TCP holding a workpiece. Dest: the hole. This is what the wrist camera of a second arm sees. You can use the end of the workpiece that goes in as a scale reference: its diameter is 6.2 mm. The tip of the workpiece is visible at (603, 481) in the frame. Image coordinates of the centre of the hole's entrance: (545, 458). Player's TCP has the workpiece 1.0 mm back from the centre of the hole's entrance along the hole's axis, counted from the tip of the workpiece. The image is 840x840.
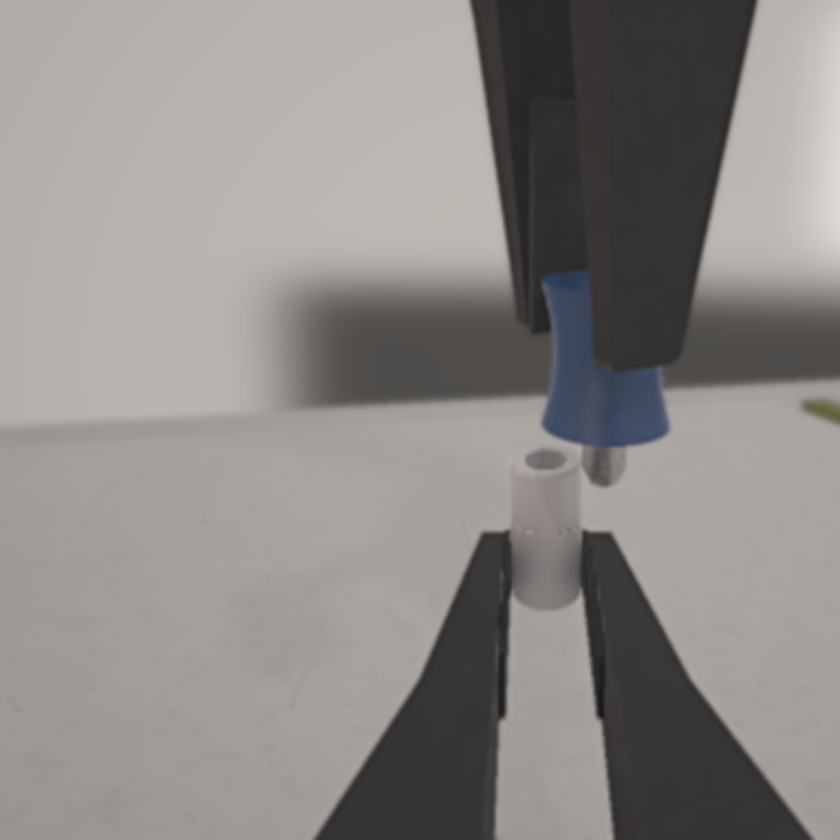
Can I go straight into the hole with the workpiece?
Not yet. Tilt the workpiece's tail end 5° nearer to the camera, pivoting on its tip. Move the workpiece 8.6 mm to the left and 8.3 mm further from the camera. Then slide it straight in.
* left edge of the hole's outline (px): (524, 458)
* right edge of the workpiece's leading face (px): (617, 481)
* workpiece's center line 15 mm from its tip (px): (606, 380)
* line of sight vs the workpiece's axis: 66°
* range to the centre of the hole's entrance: 12.4 cm
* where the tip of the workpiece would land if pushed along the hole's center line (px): (603, 487)
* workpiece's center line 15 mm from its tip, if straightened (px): (605, 383)
